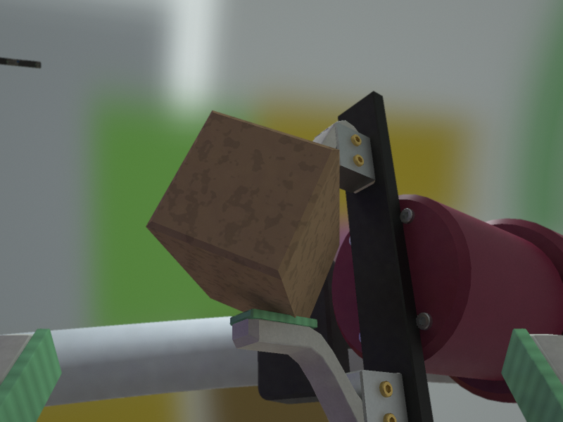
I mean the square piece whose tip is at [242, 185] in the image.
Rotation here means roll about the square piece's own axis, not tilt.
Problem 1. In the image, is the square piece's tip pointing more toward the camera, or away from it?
Toward
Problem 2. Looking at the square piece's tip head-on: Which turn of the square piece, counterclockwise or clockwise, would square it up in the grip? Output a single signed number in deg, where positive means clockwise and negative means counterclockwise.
-25.7
